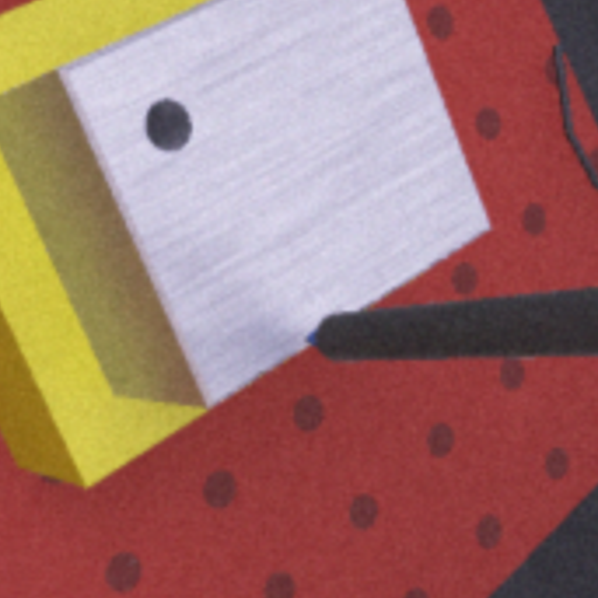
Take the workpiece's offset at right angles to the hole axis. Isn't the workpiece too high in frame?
No
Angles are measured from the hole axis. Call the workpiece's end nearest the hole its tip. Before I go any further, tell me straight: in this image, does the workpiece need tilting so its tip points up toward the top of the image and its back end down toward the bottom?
Yes
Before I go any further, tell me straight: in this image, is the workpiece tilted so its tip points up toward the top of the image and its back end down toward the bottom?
No
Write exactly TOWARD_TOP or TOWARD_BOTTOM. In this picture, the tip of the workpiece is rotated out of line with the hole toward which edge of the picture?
TOWARD_BOTTOM
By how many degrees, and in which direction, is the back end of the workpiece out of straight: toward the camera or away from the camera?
9°, toward the camera
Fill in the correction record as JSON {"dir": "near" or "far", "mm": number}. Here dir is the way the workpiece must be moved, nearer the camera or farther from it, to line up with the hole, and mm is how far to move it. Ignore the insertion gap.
{"dir": "near", "mm": 21.1}
